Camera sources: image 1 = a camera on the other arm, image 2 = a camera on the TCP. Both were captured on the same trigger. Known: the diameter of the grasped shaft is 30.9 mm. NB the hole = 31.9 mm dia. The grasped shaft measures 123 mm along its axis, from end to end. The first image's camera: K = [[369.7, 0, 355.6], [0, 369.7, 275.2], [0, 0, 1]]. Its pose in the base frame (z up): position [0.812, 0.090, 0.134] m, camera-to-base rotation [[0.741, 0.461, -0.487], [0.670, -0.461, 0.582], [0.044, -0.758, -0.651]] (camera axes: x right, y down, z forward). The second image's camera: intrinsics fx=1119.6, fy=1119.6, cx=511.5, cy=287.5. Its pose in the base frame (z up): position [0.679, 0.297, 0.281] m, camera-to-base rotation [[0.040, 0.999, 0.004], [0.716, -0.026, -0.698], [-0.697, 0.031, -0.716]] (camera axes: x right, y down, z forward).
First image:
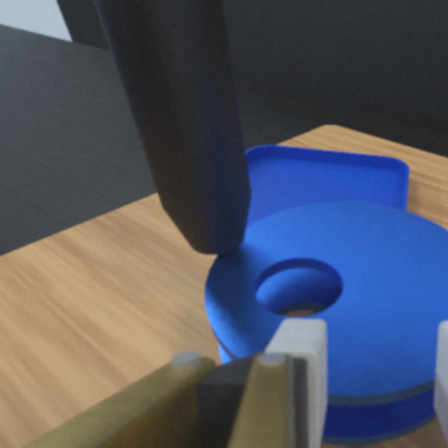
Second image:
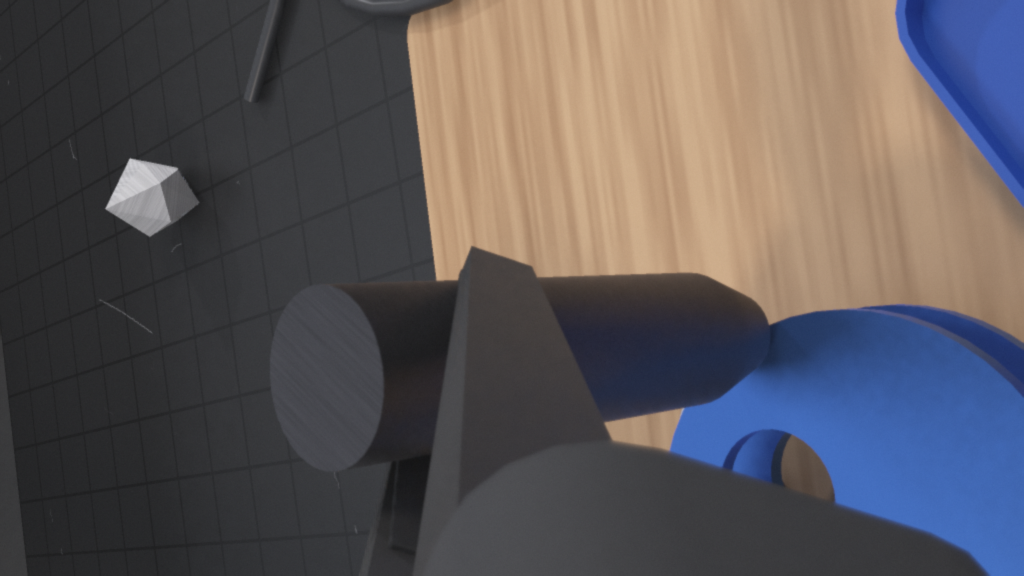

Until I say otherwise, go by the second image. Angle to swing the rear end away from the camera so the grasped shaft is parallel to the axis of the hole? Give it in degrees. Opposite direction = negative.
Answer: +0.5
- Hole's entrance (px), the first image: [299, 284]
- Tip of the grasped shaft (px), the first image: [217, 239]
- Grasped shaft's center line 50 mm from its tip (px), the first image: [186, 104]
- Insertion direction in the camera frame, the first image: [-0.04, 0.76, 0.65]
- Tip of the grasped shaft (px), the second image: [733, 334]
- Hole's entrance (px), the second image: [775, 494]
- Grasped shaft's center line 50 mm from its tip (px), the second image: [604, 348]
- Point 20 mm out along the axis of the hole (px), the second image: [729, 509]
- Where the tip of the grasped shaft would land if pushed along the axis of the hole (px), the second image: [742, 333]
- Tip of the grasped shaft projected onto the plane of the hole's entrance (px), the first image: [219, 247]
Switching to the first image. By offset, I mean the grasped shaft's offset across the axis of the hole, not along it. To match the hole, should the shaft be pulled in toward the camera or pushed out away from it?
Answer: Pulled in
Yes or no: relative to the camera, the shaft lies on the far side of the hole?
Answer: Yes
